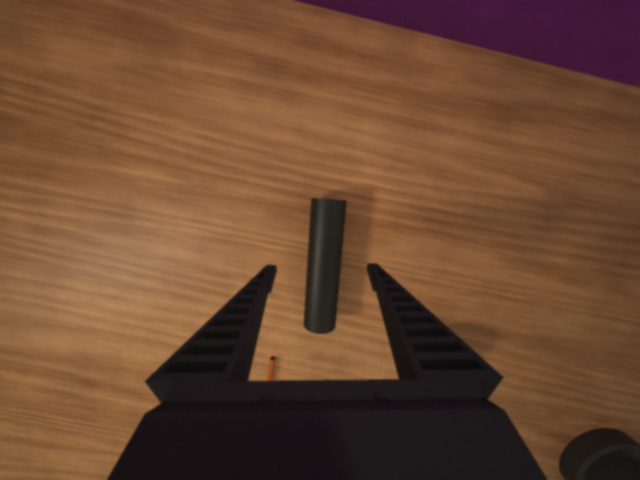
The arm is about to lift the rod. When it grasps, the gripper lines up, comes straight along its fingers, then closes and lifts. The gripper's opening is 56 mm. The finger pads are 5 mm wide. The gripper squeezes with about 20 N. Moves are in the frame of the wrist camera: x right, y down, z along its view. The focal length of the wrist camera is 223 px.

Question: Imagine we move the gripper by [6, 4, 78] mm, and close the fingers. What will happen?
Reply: It's held firmly, and lifts cleanly.

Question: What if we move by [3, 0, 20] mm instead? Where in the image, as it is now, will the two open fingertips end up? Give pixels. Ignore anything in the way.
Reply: [286, 263] and [364, 262]

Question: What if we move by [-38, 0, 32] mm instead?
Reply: [235, 262] and [307, 261]

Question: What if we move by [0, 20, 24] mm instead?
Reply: [283, 290] and [359, 289]

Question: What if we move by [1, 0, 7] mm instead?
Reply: [280, 266] and [365, 264]

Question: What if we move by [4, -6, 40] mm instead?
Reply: [290, 254] and [360, 253]

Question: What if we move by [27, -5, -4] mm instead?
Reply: [320, 259] and [413, 258]

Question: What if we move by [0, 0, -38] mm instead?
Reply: [261, 277] and [383, 275]

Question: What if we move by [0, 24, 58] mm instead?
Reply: [289, 286] and [352, 285]
